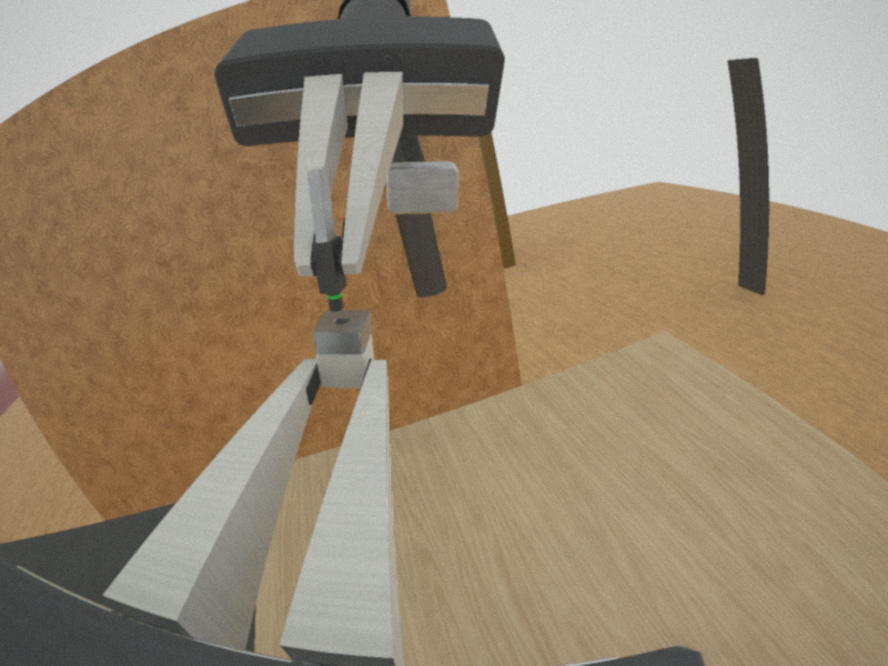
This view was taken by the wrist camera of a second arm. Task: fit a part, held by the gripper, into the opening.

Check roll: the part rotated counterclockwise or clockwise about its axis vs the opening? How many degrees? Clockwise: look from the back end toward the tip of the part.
Can't tell exactly from this view: probably between 29° clockwise and 7° counterclockwise. I'd look again from closer, or from another side.
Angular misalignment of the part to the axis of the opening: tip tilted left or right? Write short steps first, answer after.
Tip at (336, 309)
30 mm back along its center line: (324, 226)
If it were straight, that would be at (328, 226)
The difference has a component of 4.6 px left
At about 3.0 px/mm, that's 4.6 / 3.0 = 1.5 mm
Its back end leans asin(1.5 / 30) = 3° that way, so its tip points right
Final answer: right
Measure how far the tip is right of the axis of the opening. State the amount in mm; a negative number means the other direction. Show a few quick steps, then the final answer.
Tip at (336, 309), opening at (342, 320)
Gap along the axis ≈ 4.8 mm
Pushed straight in, it lands at (338, 321)
Its miss has a component of 3.8 px left
Scale that way ≈ 2.76 px/mm
Offset = 3.8 / 2.76 = 1.4 mm
Final answer: -1.4
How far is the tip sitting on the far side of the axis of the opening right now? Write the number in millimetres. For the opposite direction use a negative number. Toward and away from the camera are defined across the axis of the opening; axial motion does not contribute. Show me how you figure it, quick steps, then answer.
Tip at (336, 309), opening at (342, 320)
Gap along the axis ≈ 4.8 mm
Pushed straight in, it lands at (338, 321)
Its miss has a component of 0.1 px towards the camera
Scale that way ≈ 1.16 px/mm
Offset = 0.1 / 1.16 = 0.1 mm
Final answer: -0.1
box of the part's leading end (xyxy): [330, 306, 343, 312]
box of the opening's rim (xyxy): [334, 317, 349, 324]
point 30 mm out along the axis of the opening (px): (334, 239)
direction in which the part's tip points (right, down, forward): [0.05, 0.89, 0.46]
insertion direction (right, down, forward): [0.00, 0.89, 0.45]
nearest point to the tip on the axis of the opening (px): (340, 308)
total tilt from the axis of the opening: 3°
